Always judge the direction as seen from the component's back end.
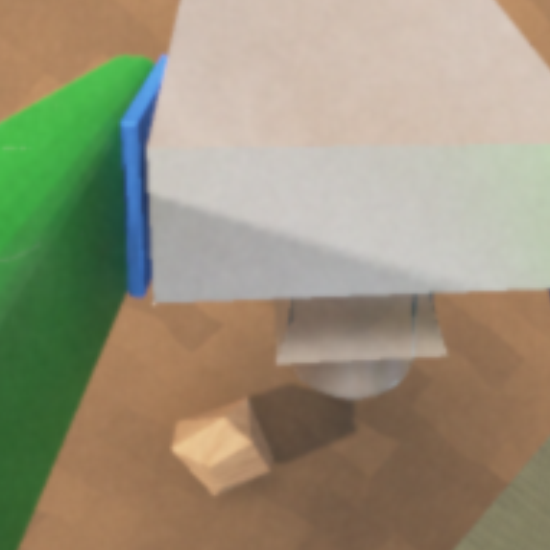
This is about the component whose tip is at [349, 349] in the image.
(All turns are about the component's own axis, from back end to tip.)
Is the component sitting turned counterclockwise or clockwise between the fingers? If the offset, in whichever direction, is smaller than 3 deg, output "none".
Counterclockwise
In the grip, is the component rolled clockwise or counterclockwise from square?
Counterclockwise
